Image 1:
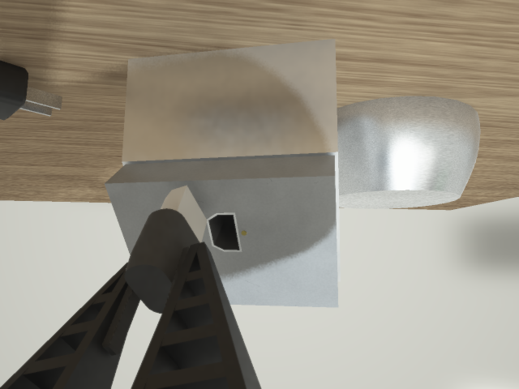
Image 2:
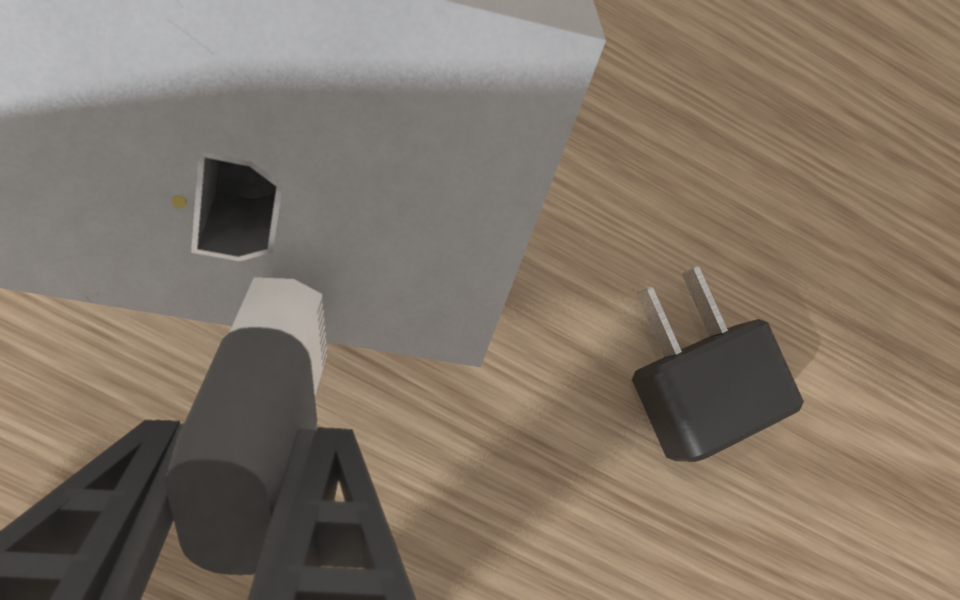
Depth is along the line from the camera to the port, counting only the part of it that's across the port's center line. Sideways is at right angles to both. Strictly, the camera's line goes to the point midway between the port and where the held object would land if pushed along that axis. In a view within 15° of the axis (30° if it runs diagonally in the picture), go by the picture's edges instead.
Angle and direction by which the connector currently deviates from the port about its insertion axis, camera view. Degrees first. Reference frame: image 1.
14° counterclockwise
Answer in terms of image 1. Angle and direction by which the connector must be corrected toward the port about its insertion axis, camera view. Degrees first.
14° clockwise
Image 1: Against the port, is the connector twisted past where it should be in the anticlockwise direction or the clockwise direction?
anticlockwise
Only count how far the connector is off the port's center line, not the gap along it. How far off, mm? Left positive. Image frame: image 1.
16.4 mm
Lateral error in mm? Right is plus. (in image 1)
-16.4 mm
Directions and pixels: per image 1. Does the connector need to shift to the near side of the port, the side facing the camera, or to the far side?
far
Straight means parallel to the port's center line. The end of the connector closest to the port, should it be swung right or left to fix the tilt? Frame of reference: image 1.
It should be swung right.
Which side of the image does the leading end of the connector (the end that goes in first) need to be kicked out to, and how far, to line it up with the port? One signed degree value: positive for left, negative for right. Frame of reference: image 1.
-8°
